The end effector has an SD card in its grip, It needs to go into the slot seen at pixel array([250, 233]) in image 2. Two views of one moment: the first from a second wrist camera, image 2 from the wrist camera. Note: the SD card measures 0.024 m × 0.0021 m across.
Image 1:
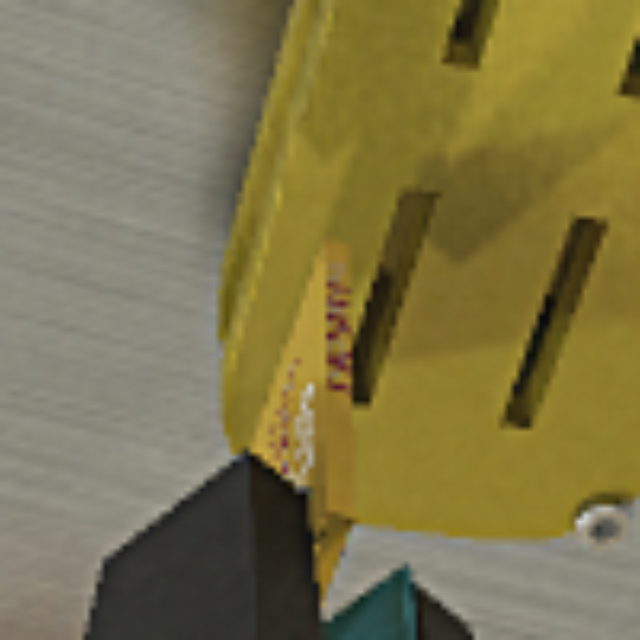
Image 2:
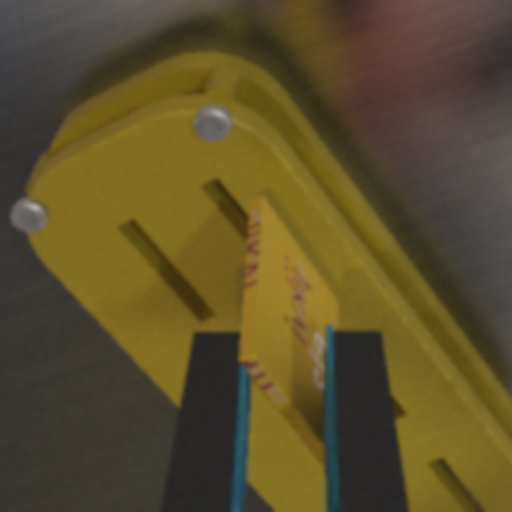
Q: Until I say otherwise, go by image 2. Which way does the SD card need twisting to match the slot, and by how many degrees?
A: Counterclockwise, 2.2°
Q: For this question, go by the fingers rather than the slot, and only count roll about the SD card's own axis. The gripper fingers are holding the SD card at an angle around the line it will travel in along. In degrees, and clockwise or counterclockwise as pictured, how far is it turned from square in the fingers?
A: 30.3 degrees, counterclockwise
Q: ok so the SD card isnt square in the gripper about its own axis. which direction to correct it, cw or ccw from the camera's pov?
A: cw
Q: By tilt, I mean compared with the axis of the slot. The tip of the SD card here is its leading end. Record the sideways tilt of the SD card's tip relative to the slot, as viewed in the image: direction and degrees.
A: Left, 2.4°
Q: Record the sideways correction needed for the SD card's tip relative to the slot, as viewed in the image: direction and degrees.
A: Right, 2.4°
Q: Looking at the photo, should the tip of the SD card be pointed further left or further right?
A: It should be pointed further right.
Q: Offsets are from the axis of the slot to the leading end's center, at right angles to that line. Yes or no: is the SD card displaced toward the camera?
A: Yes
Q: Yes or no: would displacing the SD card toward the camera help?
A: No
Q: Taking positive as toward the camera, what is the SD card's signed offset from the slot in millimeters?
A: +5.4 mm
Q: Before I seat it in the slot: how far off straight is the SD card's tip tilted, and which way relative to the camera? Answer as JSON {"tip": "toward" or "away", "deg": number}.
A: {"tip": "away", "deg": 2.9}
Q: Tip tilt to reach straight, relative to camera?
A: 2.9° toward the camera.
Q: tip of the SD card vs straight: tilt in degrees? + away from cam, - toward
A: +2.9°
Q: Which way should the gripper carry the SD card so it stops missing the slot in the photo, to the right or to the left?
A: It should carry it to the left.
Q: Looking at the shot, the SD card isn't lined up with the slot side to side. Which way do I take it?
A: Left
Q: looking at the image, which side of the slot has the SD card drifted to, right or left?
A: right
